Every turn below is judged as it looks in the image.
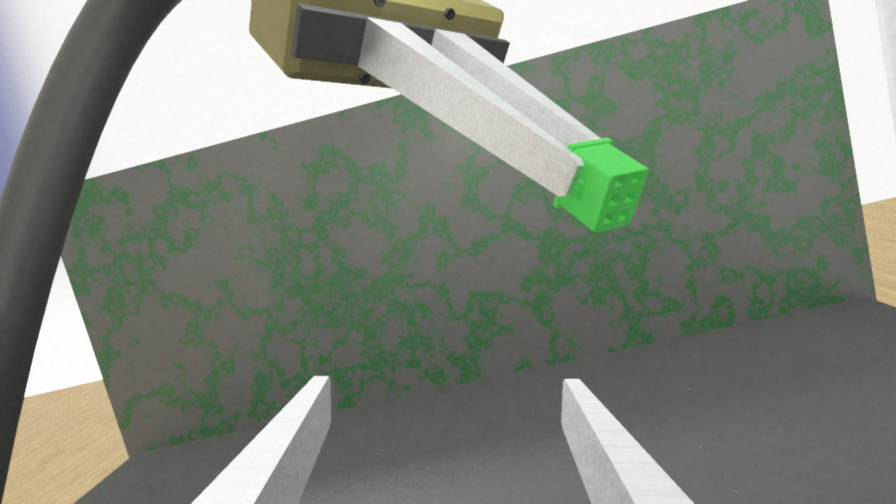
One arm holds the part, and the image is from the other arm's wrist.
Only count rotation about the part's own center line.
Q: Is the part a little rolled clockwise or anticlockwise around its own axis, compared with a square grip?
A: Anticlockwise
